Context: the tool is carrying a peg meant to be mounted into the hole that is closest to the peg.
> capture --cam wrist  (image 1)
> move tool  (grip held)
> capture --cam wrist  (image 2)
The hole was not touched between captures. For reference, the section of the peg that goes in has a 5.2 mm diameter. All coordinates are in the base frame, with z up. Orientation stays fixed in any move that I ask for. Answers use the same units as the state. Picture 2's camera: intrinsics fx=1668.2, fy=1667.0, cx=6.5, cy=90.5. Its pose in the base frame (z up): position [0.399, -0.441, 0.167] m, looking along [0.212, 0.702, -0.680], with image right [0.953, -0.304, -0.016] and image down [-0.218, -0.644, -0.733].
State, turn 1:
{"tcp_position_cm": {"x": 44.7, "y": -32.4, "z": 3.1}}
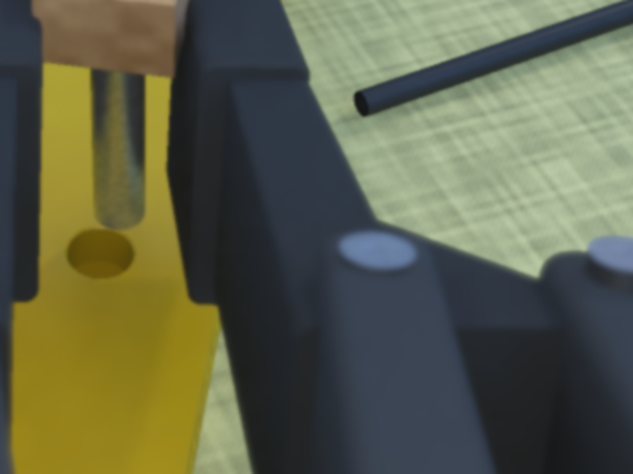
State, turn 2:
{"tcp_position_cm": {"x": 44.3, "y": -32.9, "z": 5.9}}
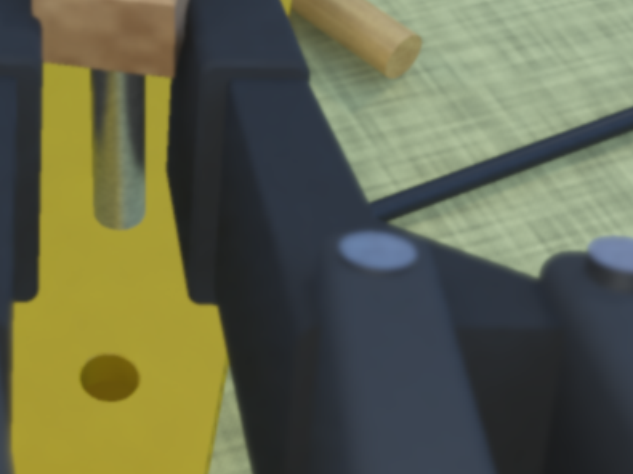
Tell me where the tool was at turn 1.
{"x": 44.7, "y": -32.4, "z": 3.1}
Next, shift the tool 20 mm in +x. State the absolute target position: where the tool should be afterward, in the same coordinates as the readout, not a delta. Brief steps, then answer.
Now at {"x": 44.3, "y": -32.9, "z": 5.9}
Move by {"x": 2.0, "y": 0.0, "z": 0.0}
x: 44.3 + 2.0 = 46.3
y: -32.9 + 0.0 = -32.9
z: 5.9 + 0.0 = 5.9
Answer: {"x": 46.3, "y": -32.9, "z": 5.9}
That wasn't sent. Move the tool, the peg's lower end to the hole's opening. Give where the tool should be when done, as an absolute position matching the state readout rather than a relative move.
{"x": 44.4, "y": -32.6, "z": 2.8}
